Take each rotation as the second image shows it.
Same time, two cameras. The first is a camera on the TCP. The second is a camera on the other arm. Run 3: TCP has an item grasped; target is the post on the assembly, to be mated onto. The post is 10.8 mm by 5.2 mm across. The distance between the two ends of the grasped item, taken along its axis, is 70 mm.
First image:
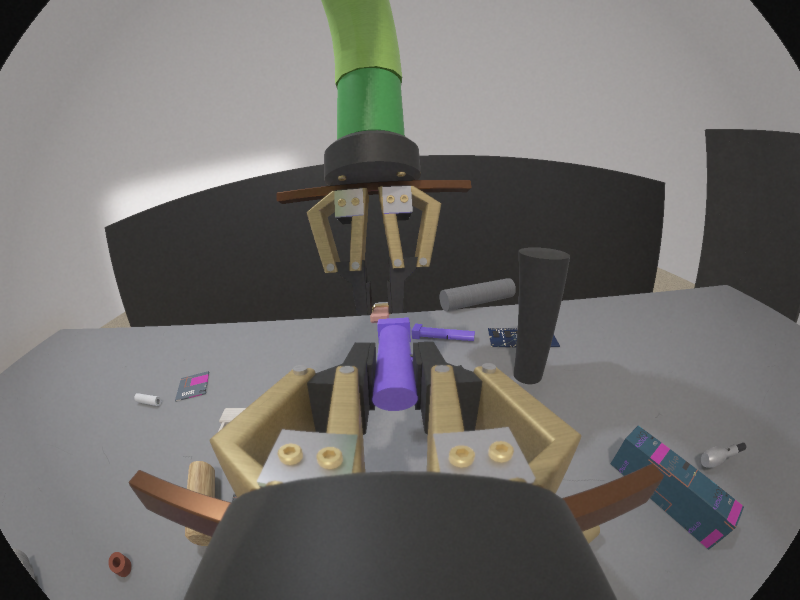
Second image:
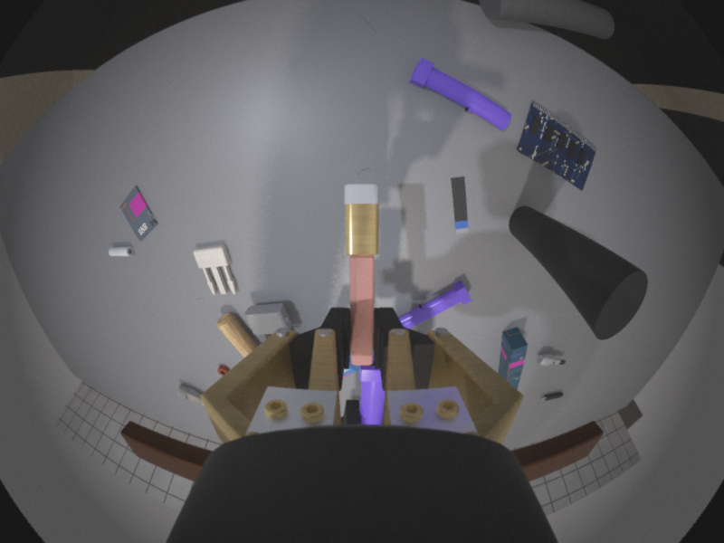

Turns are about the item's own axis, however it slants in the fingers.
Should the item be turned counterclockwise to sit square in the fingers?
yes
